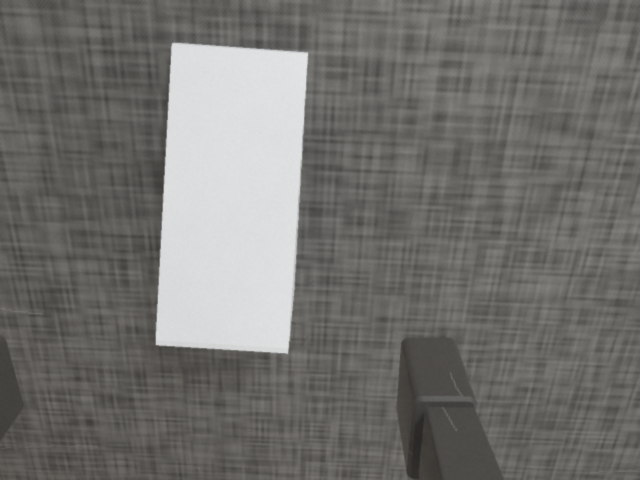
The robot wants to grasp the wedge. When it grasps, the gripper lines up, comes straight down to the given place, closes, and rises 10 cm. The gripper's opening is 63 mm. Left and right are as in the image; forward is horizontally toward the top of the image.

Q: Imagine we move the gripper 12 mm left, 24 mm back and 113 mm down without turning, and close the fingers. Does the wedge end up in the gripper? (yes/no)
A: yes

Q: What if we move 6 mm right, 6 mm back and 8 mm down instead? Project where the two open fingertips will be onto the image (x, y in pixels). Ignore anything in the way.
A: (77, 370) and (424, 372)

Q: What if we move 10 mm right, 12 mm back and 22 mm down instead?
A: (130, 353) and (433, 355)

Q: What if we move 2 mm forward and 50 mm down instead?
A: (115, 235) and (375, 236)

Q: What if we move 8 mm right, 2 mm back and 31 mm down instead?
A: (127, 288) and (420, 290)

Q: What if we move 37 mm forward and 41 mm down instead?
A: (74, 94) and (386, 95)
